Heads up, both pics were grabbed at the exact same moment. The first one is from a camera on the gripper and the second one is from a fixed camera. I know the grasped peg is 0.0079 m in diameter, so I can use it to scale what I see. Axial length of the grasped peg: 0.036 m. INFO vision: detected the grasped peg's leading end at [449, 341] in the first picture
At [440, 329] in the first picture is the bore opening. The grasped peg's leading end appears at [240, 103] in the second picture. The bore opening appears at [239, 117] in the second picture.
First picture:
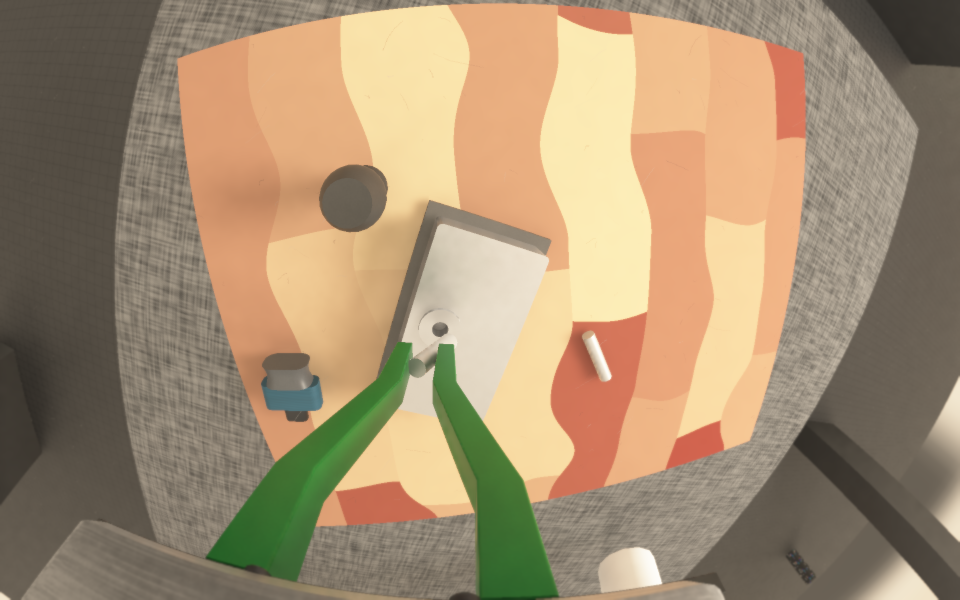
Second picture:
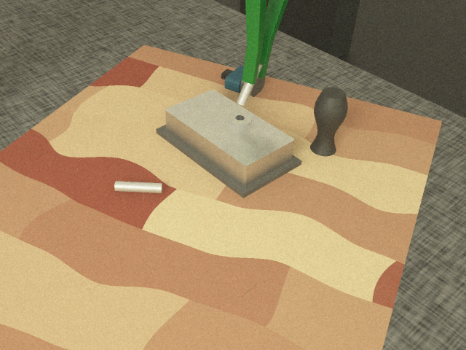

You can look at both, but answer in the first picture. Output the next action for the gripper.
Swing the grasped peg's tail end 23° right and 13° away from the camera, pivoting on its tip. Move the grasped peg 3 mm left and 1 mm away from the camera. Then guide it straight in.
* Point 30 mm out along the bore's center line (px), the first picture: [444, 359]
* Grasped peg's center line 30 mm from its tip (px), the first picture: [422, 362]
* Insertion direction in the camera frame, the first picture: [-0.14, -0.36, 0.92]
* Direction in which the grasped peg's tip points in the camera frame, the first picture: [0.28, -0.18, 0.94]
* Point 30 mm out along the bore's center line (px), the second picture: [242, 87]
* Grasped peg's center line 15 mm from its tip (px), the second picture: [247, 87]
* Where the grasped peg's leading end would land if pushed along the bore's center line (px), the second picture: [239, 120]
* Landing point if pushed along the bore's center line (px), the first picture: [446, 326]
